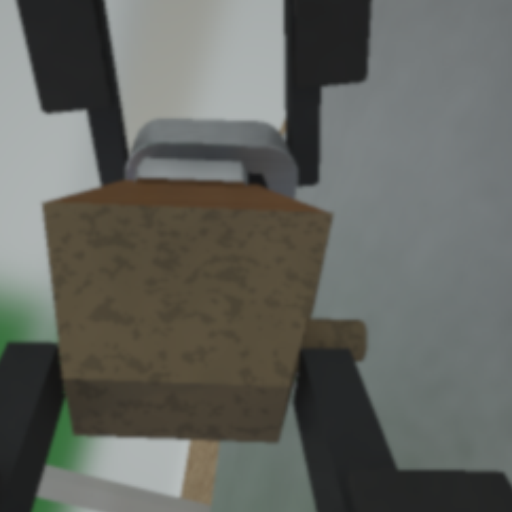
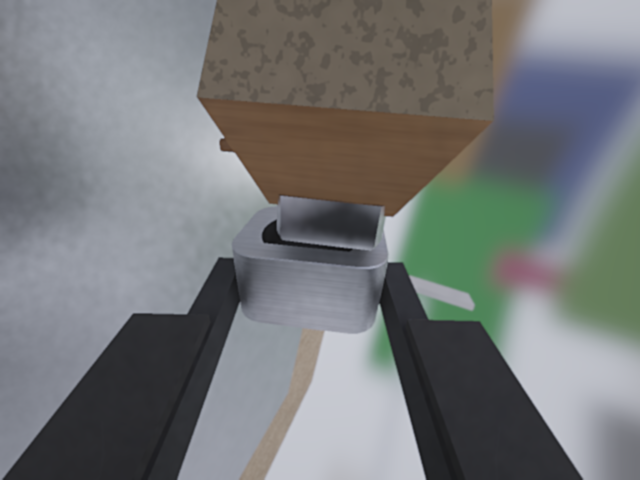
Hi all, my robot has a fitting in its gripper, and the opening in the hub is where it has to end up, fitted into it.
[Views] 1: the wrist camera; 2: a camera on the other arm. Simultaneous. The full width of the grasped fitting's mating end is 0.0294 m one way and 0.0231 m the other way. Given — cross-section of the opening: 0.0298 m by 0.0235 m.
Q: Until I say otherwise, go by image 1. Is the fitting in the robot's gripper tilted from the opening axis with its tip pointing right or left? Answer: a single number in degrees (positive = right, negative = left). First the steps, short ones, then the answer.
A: Tip at (191, 189)
50 mm back along its center line: (183, 313)
If it were straight, that would be at (190, 289)
The difference has a component of 8.4 px left
At about 5.5 px/mm, that's 8.4 / 5.5 = 1.5 mm
Its tail end leans asin(1.5 / 50) = 2° that way, so its tip points right
Final answer: 2
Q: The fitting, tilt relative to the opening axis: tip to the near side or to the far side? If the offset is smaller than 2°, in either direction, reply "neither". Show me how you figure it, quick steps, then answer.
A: If it were straight, the fitting would be seen about 21° from end-on
It's seen about 27° from end-on
Its tail end leans 27 - 21 = 6° to the far side, so its tip points to the near side
Final answer: near side
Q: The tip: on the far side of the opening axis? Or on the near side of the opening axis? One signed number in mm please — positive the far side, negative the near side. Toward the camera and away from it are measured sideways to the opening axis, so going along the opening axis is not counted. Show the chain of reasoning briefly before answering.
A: Image 1: tip at (191, 189), opening at (213, 203)
Image 2: tip at (328, 233), opening at (310, 233)
Let g be the gap along the axis, d the offset away from image 1's camera, and s the offset to the right in image 1
s ≈ -5.6 mm
In image 1 it looks -4.0 mm out along the axis: 0.38 g + 0.93 d + 0.05 s = -4.0
In image 2 it looks 0.1 mm out along the axis: 0.88 g + 0.48 d + 0.04 s = 0.1
Solving: g = 3.3 mm, d = -5.3 mm
Final answer: -5.3
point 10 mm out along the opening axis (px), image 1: (214, 218)
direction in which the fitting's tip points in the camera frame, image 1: [0.02, -0.63, 0.78]
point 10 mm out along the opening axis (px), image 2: (311, 202)
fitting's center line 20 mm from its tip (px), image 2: (336, 160)
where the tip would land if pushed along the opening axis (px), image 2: (328, 243)
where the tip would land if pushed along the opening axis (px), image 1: (191, 184)
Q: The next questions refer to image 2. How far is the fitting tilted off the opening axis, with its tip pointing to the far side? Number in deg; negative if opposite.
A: -6
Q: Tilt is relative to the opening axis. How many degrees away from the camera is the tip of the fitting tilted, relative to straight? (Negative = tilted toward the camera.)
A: -6°
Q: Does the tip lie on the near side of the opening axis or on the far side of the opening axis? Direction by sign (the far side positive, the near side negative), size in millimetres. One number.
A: -5.5
